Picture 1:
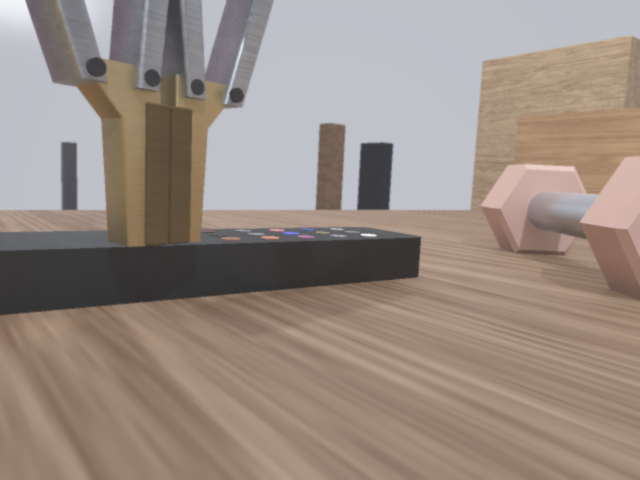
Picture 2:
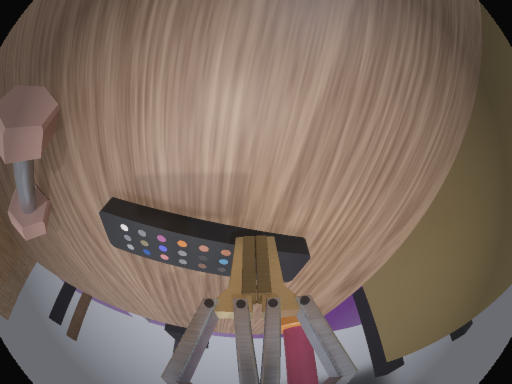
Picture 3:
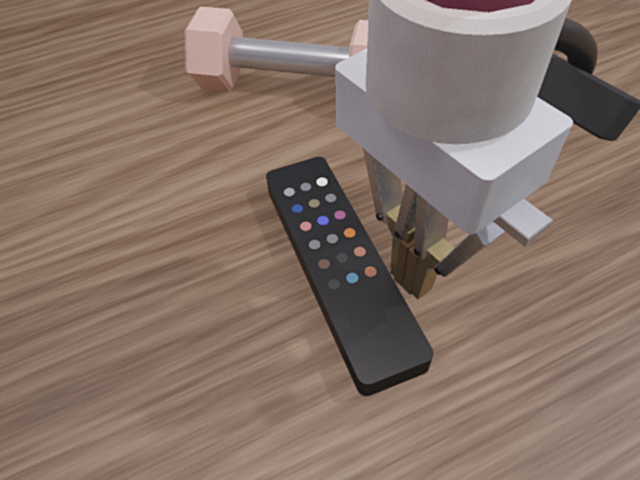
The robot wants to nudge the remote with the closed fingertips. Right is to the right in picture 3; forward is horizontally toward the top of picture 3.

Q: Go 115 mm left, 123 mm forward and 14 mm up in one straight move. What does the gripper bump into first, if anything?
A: Nothing
